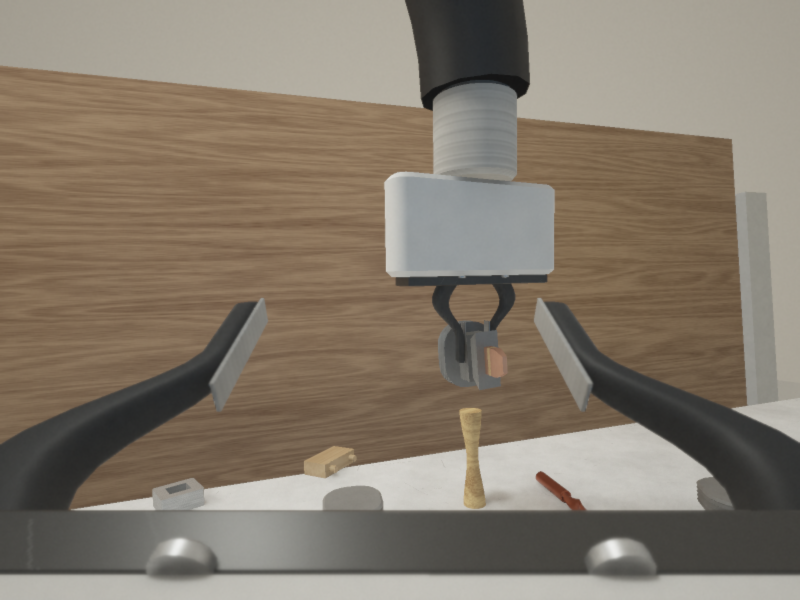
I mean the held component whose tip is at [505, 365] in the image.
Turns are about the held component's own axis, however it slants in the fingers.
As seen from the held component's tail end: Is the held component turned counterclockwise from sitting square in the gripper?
no
